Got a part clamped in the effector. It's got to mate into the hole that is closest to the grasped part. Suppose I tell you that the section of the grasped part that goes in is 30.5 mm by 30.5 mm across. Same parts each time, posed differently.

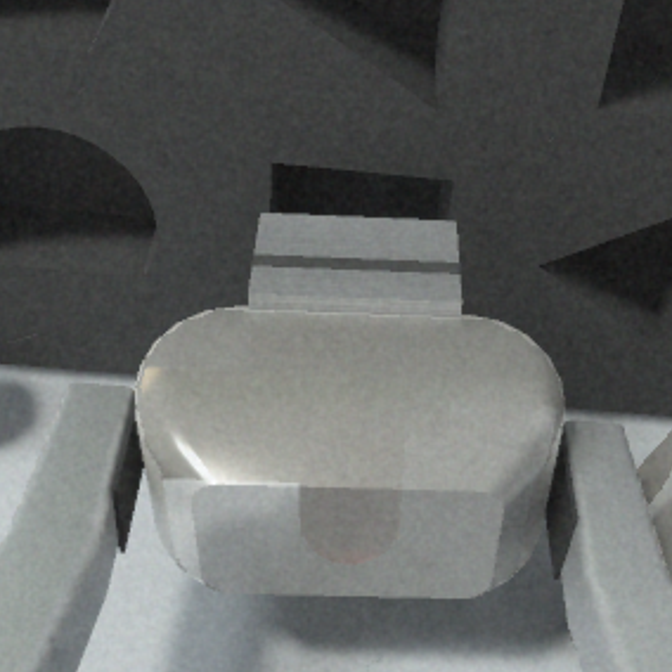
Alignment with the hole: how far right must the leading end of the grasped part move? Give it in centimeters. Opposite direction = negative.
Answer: -0.04
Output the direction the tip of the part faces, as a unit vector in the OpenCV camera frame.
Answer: [-0.02, -0.73, 0.69]

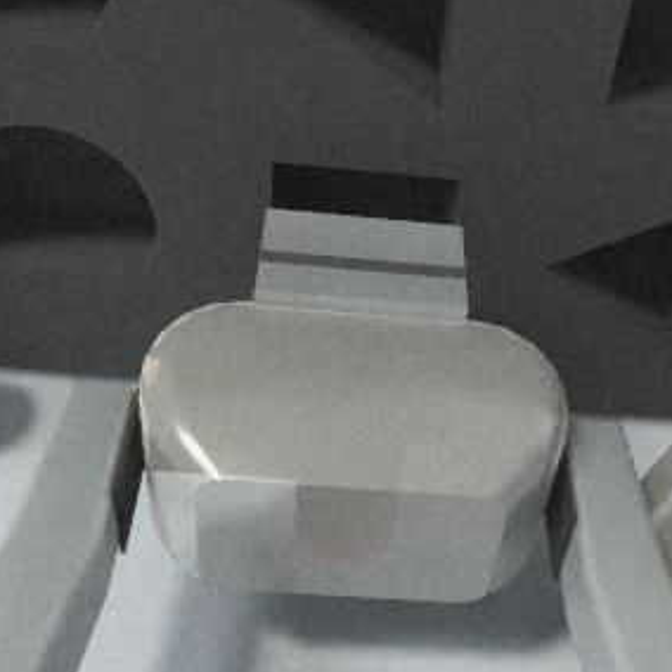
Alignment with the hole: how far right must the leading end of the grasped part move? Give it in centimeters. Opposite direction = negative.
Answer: 0.00
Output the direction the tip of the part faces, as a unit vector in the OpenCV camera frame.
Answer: [-0.02, -0.73, 0.69]

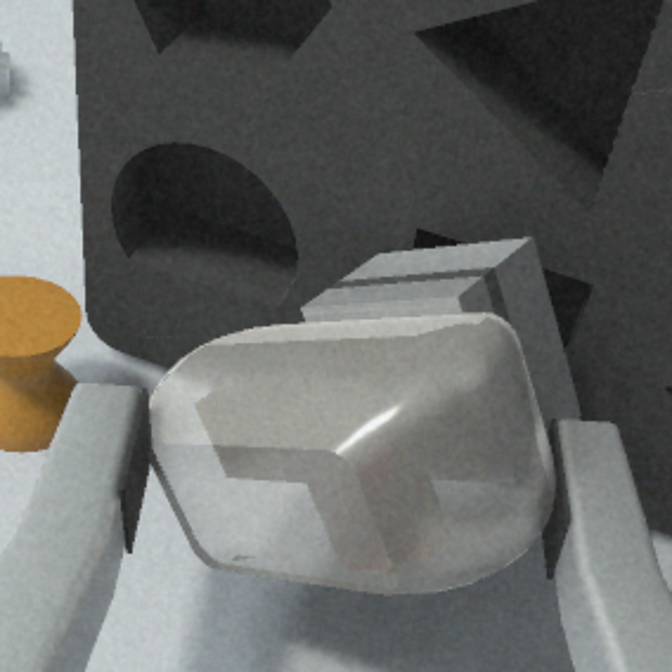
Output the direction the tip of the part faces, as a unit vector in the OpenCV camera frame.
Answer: [0.55, -0.54, 0.63]

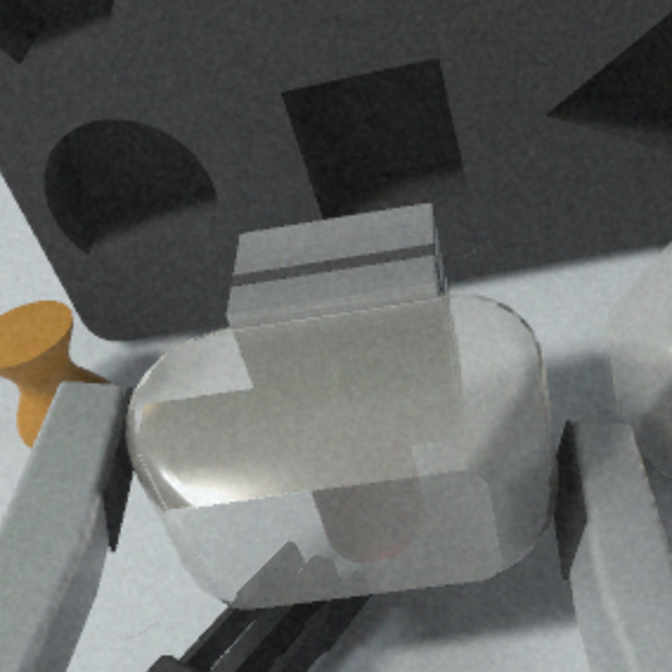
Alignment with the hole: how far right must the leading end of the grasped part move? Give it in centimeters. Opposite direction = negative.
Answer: 0.18
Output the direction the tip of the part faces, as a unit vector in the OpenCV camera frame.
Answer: [-0.02, -0.73, 0.69]

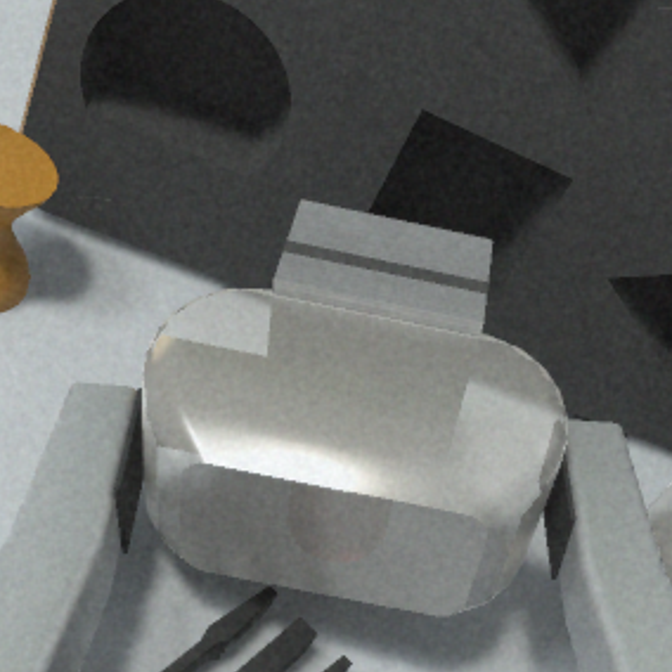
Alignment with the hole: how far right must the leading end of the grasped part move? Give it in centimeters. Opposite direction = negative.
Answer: 1.36
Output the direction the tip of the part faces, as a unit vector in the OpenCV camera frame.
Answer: [0.11, -0.72, 0.68]

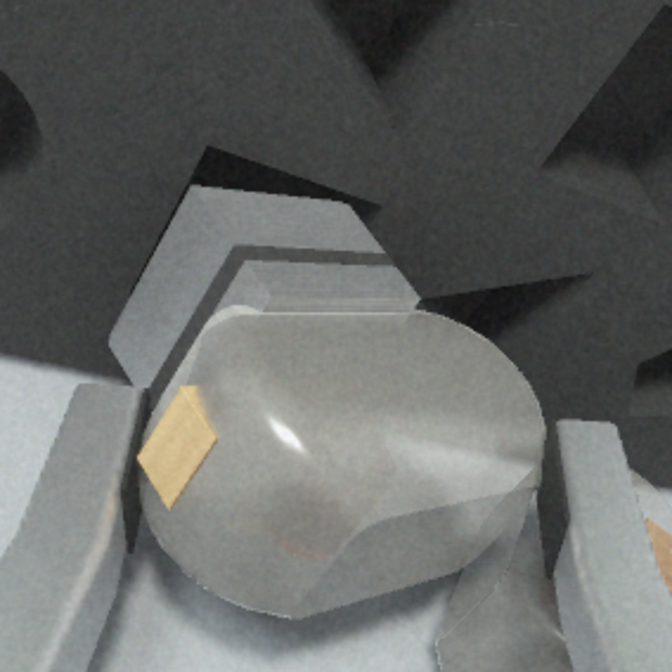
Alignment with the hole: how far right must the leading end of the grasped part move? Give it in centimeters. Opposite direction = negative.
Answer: 0.51
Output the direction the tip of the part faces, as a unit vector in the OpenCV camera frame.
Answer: [-0.55, -0.77, 0.32]
